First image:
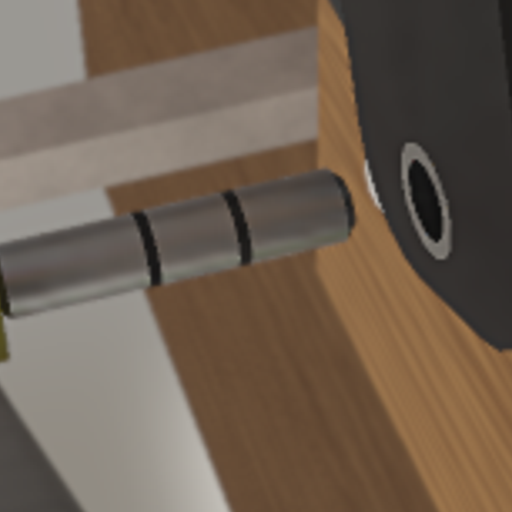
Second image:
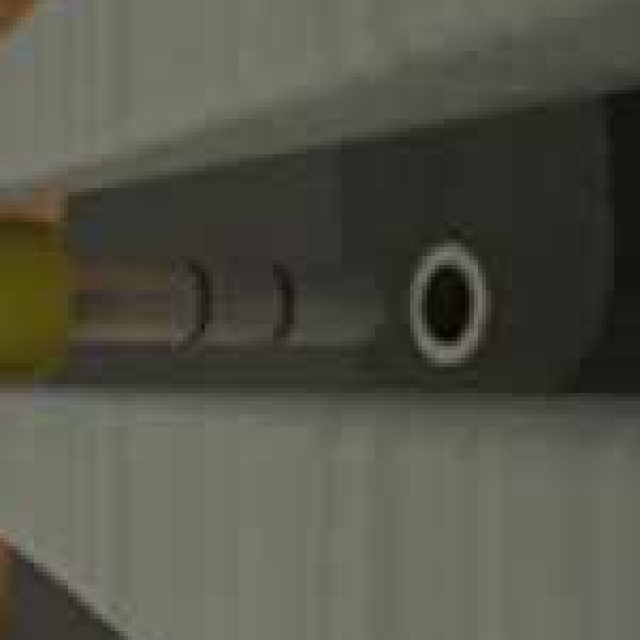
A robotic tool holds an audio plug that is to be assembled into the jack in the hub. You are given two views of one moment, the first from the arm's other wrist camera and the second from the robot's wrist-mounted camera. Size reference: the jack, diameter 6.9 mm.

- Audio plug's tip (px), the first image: [345, 202]
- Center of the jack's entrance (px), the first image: [425, 200]
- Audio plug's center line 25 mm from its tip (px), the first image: [50, 271]
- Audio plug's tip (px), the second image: [368, 305]
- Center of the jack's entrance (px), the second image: [447, 304]
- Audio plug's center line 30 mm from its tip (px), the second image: [36, 300]
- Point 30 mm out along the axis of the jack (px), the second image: [119, 300]
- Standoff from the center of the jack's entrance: 5.7 mm
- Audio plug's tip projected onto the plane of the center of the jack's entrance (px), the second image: [426, 305]
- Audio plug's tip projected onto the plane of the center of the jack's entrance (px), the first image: [412, 186]
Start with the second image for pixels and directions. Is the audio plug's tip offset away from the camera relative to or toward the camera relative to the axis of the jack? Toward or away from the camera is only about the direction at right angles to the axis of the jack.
Away
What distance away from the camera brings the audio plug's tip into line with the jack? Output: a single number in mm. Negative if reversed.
-2.8
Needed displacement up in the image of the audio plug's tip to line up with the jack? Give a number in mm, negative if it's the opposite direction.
0.1
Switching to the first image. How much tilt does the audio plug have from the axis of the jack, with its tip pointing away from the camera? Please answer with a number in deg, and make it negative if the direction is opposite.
0
